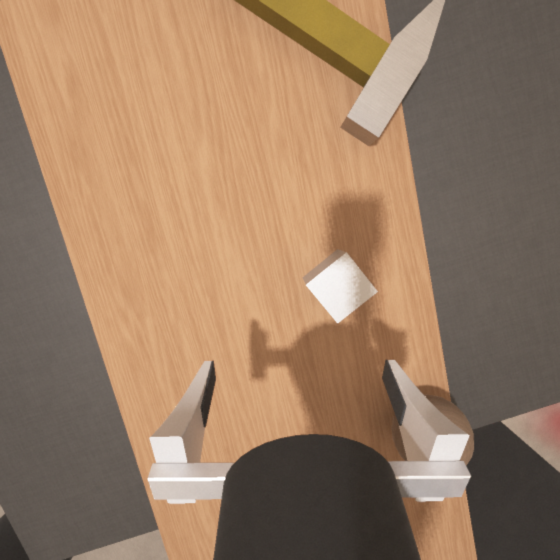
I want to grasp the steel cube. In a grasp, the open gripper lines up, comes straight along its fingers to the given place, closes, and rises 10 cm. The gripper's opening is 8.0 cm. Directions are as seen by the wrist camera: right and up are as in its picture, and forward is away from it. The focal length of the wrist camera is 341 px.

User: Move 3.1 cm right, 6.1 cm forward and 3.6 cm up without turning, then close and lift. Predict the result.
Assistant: It's held firmly, and lifts cleanly.
